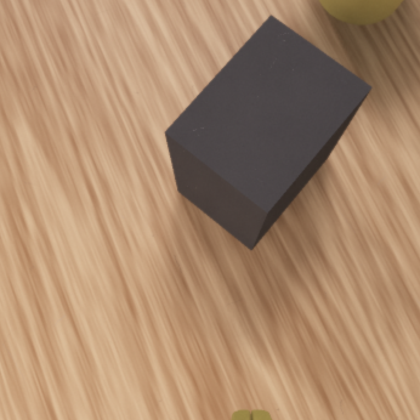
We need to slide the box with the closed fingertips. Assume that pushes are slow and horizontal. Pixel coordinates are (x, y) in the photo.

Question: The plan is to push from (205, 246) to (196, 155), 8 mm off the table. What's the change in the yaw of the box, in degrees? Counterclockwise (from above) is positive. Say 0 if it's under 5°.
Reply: -31
